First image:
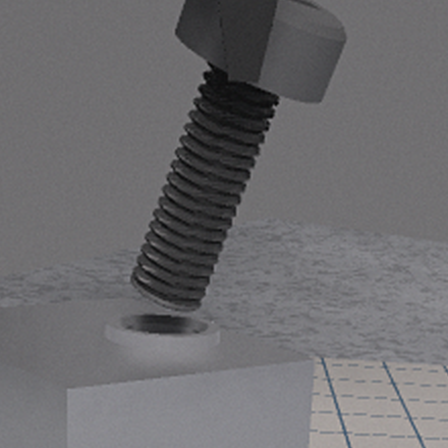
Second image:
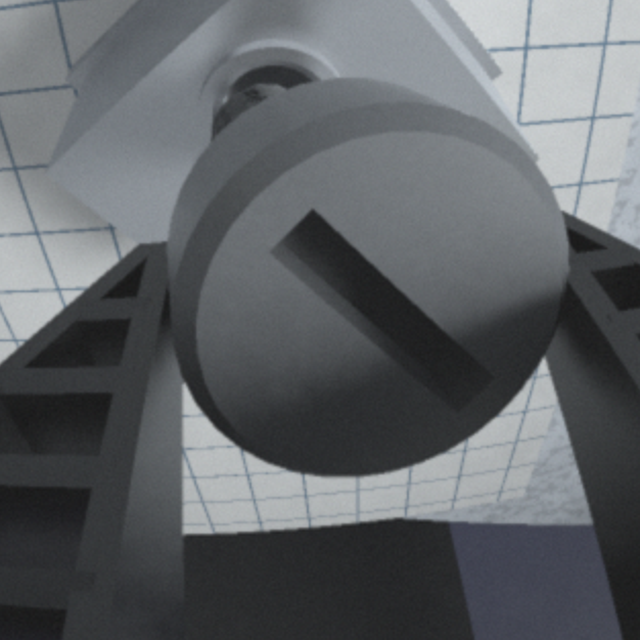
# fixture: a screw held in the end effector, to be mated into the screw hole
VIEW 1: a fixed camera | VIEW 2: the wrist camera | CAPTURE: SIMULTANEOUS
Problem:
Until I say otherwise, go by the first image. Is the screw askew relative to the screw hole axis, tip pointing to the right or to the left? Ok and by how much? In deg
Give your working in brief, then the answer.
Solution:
Tip at (164, 294)
50 mm back along its center line: (234, 107)
If it were straight, that would be at (169, 85)
The difference has a component of 64.3 px to the right
At about 4.12 px/mm, that's 64.3 / 4.12 = 15.6 mm
Its tail end leans asin(15.6 / 50) = 18° that way, so its tip points to the left
So: left, 18°
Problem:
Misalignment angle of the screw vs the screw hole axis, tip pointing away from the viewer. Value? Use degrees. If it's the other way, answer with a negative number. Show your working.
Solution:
If it were straight, the screw would be seen about 80° from end-on
It's seen about 71° from end-on
Its tail end leans 80 - 71 = 9° toward the viewer, so its tip points away from the viewer
So: 9
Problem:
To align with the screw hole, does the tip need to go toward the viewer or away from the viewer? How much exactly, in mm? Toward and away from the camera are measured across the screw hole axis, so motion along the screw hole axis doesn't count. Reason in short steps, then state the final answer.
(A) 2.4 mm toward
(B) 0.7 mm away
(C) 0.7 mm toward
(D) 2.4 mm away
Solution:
The first image: tip at (164, 294), screw hole at (162, 324)
The second image: tip at (262, 134), screw hole at (273, 115)
Let g be the gap along the axis, d the offset away from the first image's camera, and s the offset to the right in the first image
s ≈ 0.3 mm
In the first image it looks 7.6 mm out along the axis: 0.98 g + 0.2 d = 7.6
In the second image it looks -2.4 mm across the axis (right is positive): -1.0 d - 0.05 s = -2.4
Solving: g = 7.3 mm, d = 2.4 mm
So: A
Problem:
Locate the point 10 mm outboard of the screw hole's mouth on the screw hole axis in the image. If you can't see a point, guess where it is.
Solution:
(163, 285)
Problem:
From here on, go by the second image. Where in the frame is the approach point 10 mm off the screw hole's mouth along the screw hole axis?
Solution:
(275, 142)
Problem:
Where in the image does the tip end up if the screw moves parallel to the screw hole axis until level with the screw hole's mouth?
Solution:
(261, 115)
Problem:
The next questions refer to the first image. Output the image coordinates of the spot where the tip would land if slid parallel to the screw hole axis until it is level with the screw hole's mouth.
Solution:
(163, 322)
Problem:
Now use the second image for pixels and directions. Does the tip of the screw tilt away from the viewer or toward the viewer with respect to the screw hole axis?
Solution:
away
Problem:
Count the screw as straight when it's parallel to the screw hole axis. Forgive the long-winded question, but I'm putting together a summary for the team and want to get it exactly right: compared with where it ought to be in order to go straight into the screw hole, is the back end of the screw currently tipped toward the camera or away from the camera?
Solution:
Toward
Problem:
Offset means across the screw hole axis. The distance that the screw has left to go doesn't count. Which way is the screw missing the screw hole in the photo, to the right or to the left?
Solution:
It's missing it to the left.
